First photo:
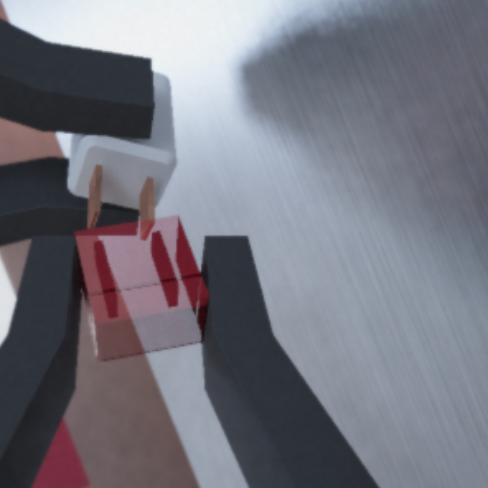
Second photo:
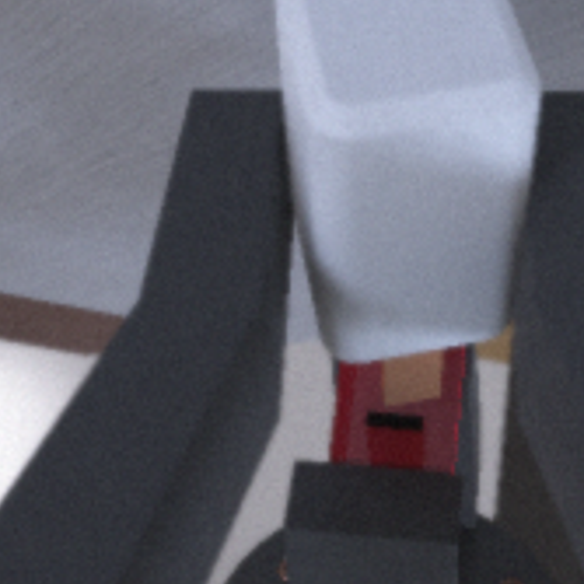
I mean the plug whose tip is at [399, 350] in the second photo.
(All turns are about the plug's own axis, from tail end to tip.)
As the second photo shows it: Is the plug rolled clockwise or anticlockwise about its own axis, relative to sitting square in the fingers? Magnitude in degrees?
12 degrees anticlockwise
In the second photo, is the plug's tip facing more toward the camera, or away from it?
Away
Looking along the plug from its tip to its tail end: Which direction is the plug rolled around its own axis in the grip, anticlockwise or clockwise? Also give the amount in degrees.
12 degrees clockwise
